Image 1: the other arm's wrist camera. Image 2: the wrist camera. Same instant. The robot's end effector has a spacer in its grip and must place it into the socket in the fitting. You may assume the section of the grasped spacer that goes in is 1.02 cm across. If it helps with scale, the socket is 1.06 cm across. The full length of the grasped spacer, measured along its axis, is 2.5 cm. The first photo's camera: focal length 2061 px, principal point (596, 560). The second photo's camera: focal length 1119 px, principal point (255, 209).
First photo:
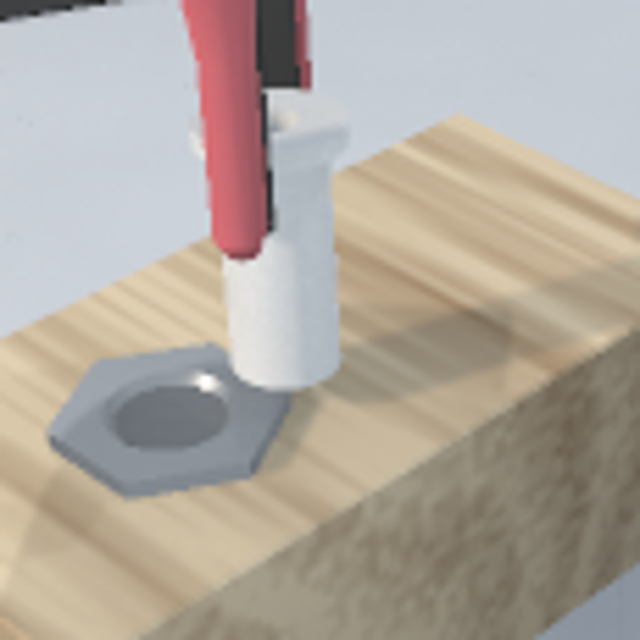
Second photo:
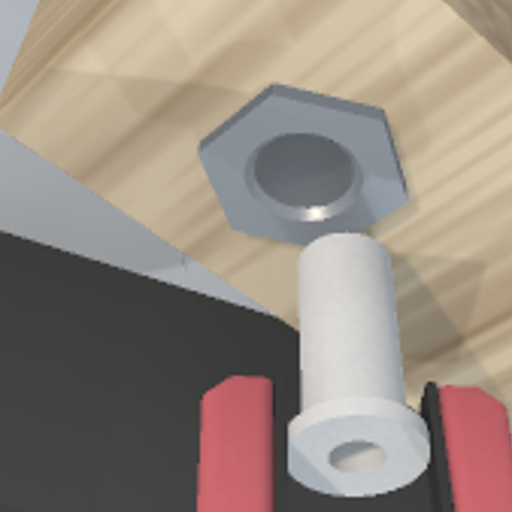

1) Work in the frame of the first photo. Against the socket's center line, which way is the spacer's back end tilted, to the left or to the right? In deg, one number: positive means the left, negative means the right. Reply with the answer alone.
-1

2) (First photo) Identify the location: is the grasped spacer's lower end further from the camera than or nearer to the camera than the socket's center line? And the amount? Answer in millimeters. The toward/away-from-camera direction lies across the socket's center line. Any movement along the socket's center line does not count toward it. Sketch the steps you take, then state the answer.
The first photo: tip at (286, 361), socket at (170, 410)
The second photo: tip at (343, 264), socket at (303, 178)
Let g be the gap along the axis, d the offset away from the first photo's camera, and s the offset to the right in the first photo
s ≈ 11.2 mm
In the first photo it looks 3.2 mm out along the axis: 0.81 g + 0.59 d - 0.02 s = 3.2
In the second photo it looks 5.4 mm across the axis (right is positive): 0.97 d + 0.24 s = 5.4
Solving: g = 2.2 mm, d = 2.8 mm
So: Further, 2.8 mm

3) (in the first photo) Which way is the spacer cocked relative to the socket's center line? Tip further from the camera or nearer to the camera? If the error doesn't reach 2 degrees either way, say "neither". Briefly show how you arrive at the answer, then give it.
If it were straight, the spacer would be seen about 55° from end-on
It's seen about 60° from end-on
Its back end leans 60 - 55 = 5° further from the camera, so its tip points nearer to the camera
So: Nearer
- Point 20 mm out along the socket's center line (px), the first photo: (143, 226)
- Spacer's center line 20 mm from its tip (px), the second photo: (354, 416)
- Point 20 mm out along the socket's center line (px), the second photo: (289, 324)
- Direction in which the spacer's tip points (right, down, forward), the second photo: [0.01, -0.70, 0.71]
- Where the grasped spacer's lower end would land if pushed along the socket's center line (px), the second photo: (344, 250)
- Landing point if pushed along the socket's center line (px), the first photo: (288, 380)

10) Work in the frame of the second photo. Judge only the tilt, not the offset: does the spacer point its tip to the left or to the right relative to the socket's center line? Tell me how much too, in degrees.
Left, 5 degrees

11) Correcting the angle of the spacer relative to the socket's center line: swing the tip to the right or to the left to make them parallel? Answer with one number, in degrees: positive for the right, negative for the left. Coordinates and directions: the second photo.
5
